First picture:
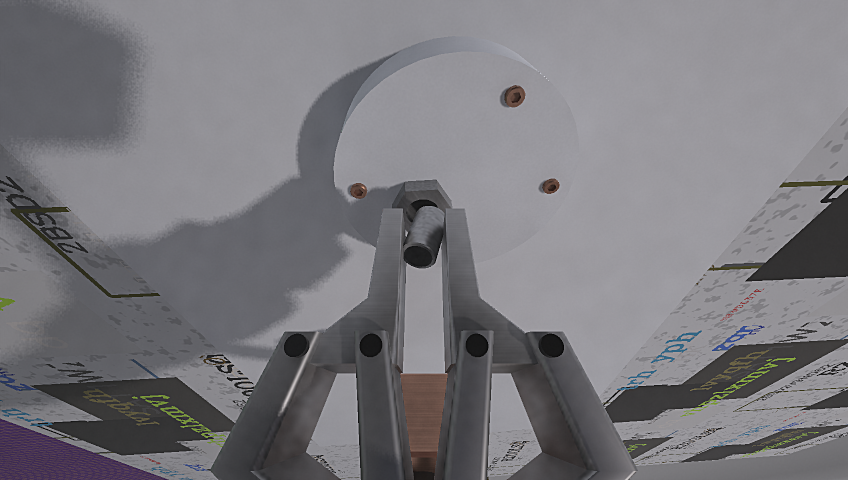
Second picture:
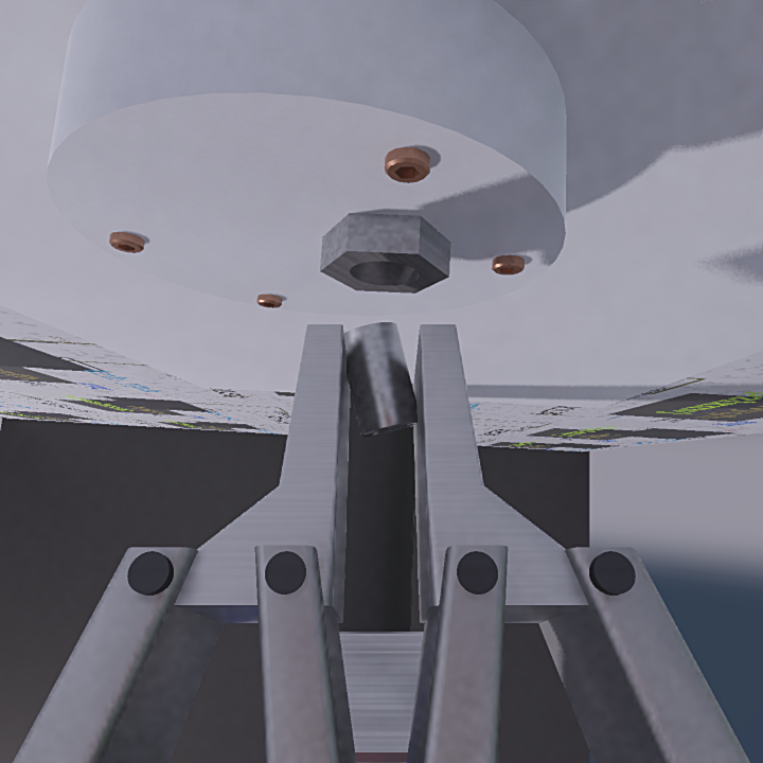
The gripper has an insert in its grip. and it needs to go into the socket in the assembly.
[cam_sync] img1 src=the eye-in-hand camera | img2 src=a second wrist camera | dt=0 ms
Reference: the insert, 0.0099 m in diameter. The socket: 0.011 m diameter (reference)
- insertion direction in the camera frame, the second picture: [0.06, -0.99, 0.16]
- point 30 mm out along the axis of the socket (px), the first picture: (428, 283)
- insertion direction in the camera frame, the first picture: [-0.06, -0.68, 0.73]
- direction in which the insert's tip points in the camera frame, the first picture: [0.23, -0.67, 0.71]
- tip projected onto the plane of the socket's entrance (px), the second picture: (371, 282)
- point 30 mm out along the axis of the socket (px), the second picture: (372, 465)
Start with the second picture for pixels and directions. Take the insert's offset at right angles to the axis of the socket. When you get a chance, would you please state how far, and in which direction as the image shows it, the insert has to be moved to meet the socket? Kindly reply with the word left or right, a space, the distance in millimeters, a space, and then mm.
right 2 mm
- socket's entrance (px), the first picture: (422, 212)
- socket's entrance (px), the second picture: (384, 274)
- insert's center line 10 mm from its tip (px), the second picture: (382, 391)
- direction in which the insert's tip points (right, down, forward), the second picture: [-0.23, -0.96, 0.16]
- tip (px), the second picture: (367, 332)
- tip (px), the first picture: (431, 219)
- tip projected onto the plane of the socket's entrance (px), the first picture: (429, 202)
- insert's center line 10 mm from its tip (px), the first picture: (423, 240)
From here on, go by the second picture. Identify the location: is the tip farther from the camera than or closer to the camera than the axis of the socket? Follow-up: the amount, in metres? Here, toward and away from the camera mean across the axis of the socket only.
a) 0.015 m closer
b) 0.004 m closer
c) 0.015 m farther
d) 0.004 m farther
d
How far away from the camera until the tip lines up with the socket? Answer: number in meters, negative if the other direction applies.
-0.004
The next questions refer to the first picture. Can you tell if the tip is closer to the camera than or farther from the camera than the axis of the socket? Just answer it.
closer
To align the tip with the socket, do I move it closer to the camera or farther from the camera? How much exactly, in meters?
0.004 m farther
